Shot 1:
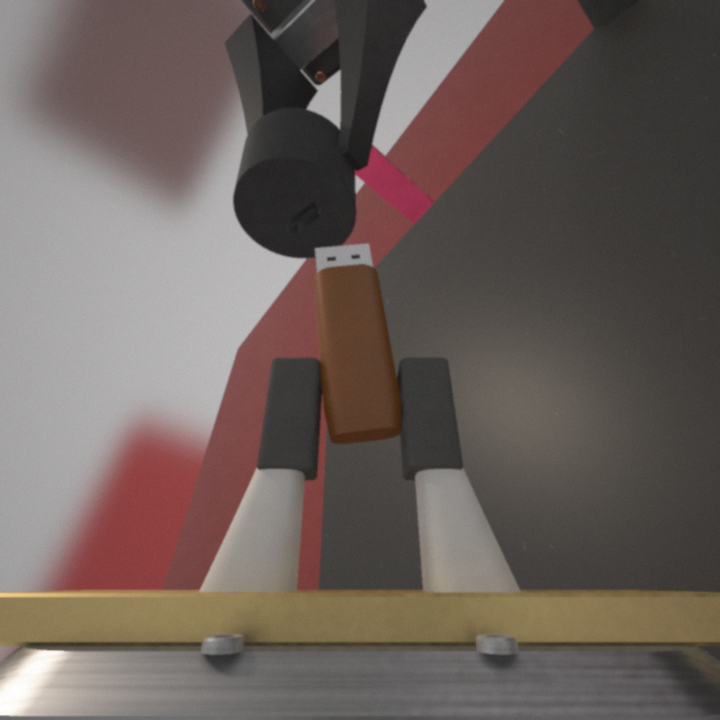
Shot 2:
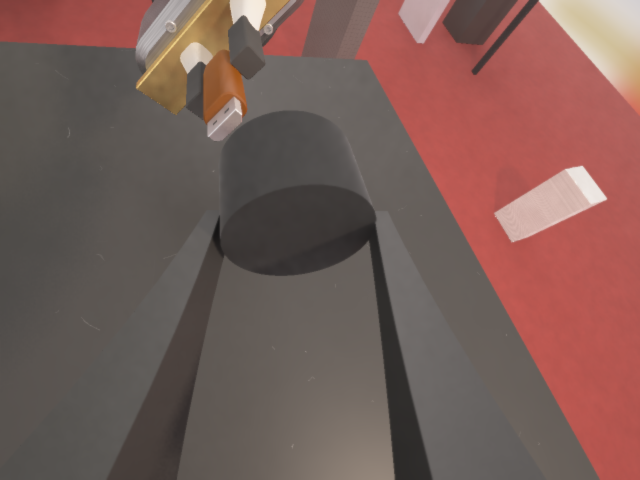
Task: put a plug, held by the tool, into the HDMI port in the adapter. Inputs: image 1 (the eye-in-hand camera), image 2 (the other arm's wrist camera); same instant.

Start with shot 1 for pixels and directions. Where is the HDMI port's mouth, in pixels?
(302, 219)

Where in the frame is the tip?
(342, 251)

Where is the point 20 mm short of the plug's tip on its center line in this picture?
(350, 314)

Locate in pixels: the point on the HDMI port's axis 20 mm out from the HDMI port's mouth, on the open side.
(298, 266)

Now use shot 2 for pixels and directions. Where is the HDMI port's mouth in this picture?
(287, 175)

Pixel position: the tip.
(226, 127)

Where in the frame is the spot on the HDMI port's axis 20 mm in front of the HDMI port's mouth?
(279, 133)

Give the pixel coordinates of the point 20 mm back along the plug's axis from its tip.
(224, 99)

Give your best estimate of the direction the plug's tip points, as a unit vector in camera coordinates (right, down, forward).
[0.24, 0.76, -0.61]

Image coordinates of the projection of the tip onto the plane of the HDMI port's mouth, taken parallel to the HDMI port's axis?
(229, 181)

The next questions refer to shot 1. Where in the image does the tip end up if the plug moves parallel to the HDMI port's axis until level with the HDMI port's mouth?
(342, 189)

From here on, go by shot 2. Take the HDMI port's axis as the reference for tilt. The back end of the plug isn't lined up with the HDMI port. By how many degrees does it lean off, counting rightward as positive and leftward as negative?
-2°

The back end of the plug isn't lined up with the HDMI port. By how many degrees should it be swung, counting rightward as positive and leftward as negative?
+2°

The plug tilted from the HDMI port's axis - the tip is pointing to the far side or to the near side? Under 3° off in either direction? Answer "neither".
near side

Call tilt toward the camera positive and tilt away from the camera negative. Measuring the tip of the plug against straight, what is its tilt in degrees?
+6°

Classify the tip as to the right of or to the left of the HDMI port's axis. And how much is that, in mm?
17.0 mm left

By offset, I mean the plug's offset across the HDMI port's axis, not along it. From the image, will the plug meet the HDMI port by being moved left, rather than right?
No

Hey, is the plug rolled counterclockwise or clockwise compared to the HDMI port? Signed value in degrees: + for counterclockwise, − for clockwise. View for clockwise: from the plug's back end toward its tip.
-38

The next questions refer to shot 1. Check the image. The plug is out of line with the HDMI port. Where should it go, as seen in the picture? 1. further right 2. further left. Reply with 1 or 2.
2

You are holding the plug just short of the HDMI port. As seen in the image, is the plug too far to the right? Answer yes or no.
Yes
